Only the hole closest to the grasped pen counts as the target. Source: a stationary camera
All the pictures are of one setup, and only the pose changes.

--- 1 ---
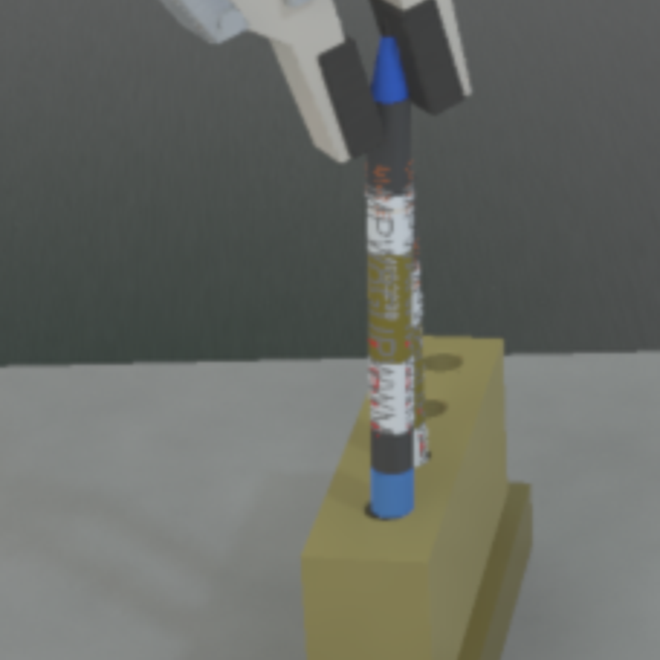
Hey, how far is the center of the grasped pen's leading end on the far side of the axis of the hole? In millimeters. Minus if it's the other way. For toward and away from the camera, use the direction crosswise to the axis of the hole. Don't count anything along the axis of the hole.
-1.9

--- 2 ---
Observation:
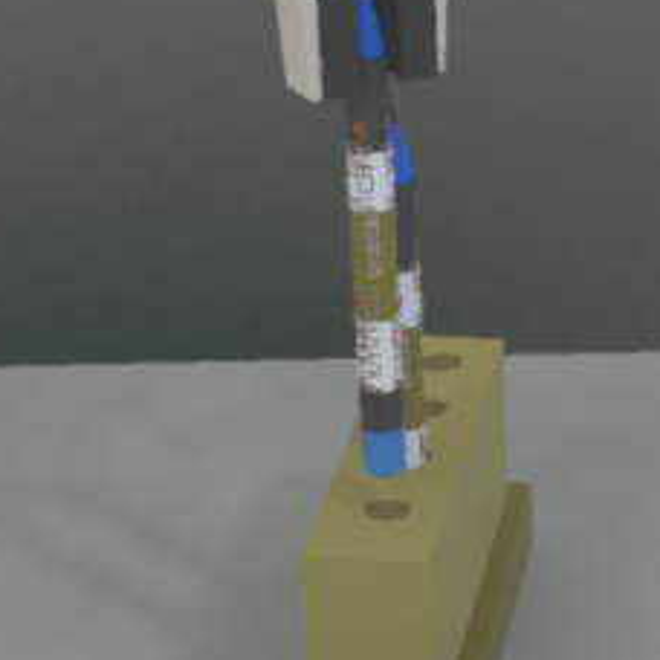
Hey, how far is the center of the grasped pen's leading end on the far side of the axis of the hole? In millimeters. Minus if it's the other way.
-0.1

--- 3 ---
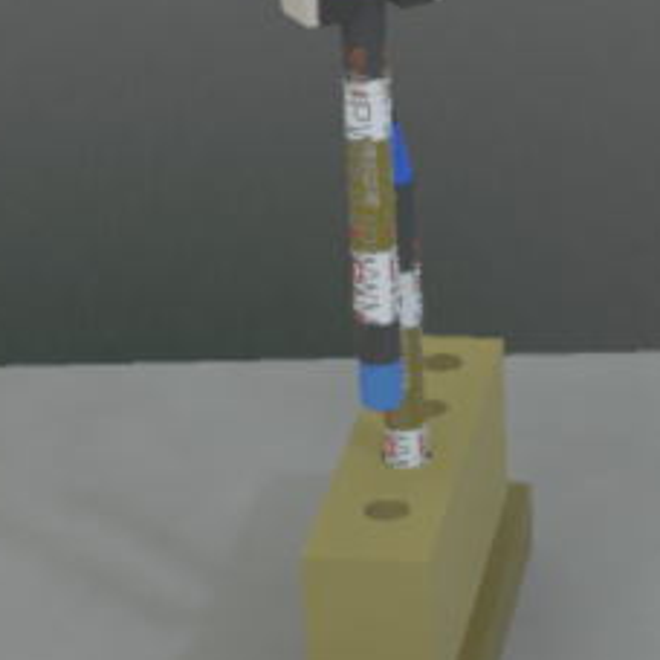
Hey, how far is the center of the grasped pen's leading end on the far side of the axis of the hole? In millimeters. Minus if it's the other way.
0.0

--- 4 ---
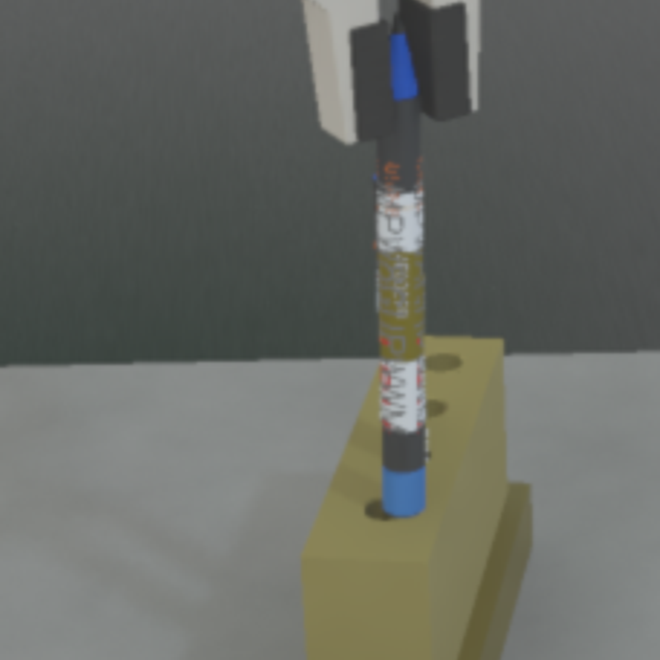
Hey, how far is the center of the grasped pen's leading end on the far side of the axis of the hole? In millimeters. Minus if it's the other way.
-1.7

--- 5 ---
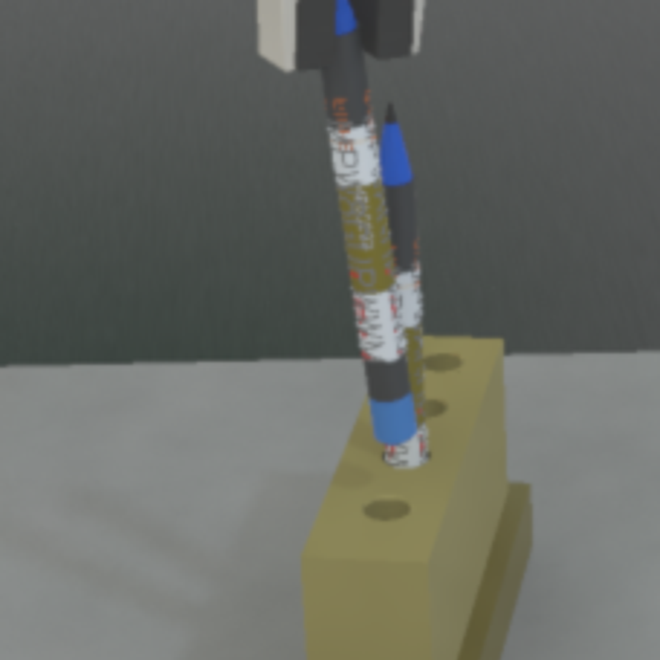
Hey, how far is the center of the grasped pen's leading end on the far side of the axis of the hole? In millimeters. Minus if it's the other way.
2.8

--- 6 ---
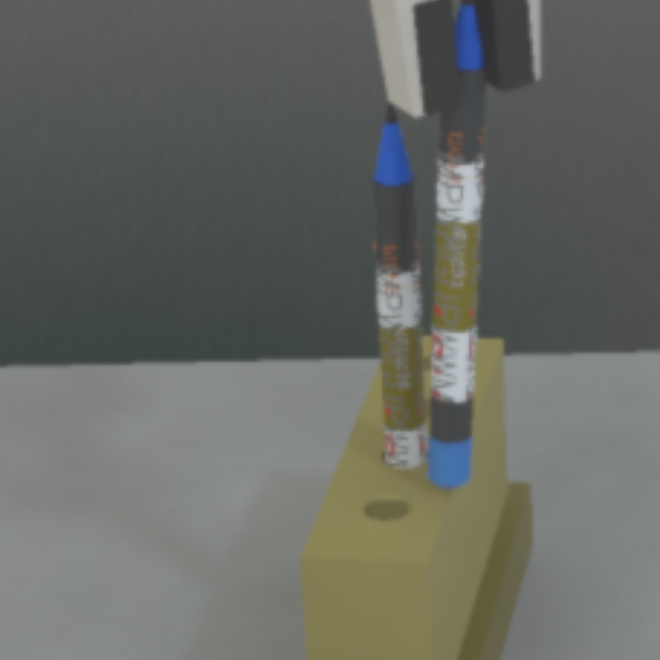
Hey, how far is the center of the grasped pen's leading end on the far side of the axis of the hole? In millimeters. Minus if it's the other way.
6.3
